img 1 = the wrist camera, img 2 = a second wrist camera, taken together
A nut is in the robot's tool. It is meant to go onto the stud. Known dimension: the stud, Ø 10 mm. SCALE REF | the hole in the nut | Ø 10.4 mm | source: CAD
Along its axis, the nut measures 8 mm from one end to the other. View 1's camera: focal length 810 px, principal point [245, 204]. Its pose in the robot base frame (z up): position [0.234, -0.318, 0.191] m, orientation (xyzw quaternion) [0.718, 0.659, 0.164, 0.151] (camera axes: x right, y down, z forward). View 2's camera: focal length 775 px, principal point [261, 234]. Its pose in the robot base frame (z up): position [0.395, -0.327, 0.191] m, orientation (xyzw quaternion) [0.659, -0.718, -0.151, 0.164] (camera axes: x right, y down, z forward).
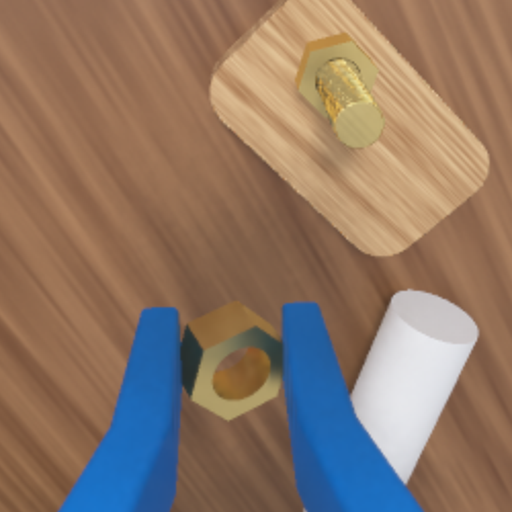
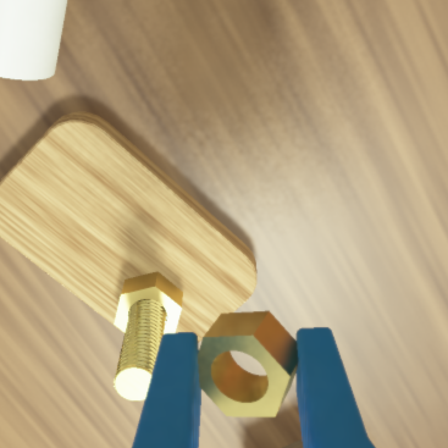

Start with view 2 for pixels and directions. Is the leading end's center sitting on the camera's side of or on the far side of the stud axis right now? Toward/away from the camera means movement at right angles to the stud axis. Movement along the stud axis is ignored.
Camera's side

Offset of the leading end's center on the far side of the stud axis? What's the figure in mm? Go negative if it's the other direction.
-31.8

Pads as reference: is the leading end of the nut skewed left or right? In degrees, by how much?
Right, 21°

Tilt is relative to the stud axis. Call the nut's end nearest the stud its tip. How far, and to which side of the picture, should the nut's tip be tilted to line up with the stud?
21° to the left

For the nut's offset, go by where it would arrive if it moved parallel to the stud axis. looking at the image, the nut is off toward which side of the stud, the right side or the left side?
the right side

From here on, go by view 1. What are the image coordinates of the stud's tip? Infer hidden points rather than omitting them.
[359, 125]

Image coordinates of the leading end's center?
[222, 346]

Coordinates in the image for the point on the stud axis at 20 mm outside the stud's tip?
[378, 166]

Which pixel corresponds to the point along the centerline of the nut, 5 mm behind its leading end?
[233, 362]

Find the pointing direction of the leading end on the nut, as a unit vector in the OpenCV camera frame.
[-0.40, -0.40, 0.82]

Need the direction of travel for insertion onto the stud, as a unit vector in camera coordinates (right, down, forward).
[-0.04, -0.43, 0.90]

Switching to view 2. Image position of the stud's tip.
[135, 384]

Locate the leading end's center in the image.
[256, 350]

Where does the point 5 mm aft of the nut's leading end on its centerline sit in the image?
[246, 365]

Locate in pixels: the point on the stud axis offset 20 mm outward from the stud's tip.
[124, 443]

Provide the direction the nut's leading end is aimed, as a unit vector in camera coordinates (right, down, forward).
[0.33, -0.40, 0.85]

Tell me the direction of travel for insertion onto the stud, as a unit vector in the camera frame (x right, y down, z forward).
[-0.04, -0.43, 0.90]

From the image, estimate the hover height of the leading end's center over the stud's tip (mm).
29.9 mm

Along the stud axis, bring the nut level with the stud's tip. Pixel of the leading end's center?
[252, 270]

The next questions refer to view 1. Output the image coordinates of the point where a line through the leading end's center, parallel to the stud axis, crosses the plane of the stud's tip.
[221, 260]
